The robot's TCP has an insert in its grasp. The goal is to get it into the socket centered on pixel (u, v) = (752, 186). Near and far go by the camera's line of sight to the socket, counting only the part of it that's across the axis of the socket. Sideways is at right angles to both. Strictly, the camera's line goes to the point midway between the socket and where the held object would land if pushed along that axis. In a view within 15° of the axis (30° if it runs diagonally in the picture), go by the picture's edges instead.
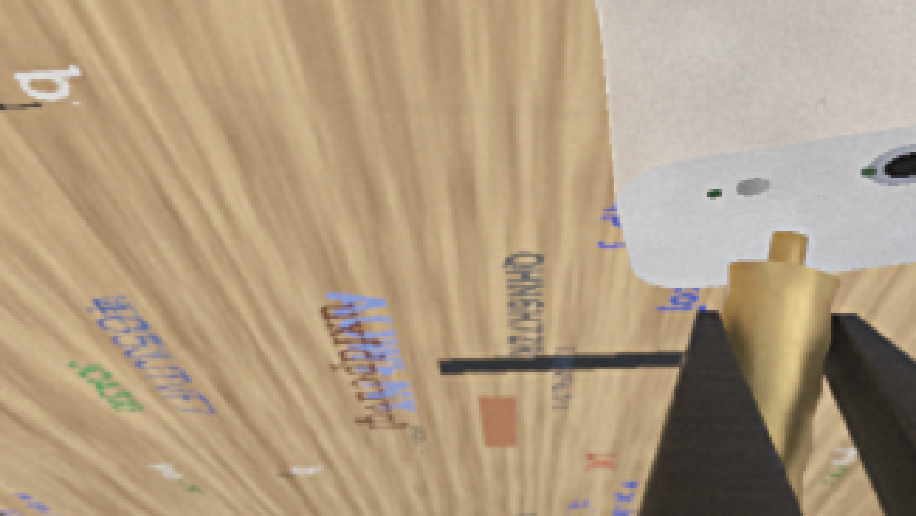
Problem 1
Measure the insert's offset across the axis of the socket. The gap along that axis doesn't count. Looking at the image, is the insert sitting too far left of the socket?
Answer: No

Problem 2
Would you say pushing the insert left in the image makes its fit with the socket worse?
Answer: No

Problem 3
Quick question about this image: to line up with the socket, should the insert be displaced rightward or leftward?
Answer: It should be displaced leftward.

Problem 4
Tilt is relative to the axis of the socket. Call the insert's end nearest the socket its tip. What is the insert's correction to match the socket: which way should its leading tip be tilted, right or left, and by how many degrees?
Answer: Left, 17 degrees

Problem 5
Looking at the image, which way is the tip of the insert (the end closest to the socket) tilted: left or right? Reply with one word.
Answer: right

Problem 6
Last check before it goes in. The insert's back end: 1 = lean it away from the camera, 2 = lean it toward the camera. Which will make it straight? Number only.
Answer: 2

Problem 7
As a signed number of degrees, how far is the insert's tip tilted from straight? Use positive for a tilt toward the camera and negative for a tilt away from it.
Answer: +12°

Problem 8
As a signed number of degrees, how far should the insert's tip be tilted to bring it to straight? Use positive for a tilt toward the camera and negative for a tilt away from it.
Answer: -12°

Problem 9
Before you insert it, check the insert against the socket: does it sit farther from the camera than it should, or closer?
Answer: Closer

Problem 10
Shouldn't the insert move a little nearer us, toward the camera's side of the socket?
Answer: No
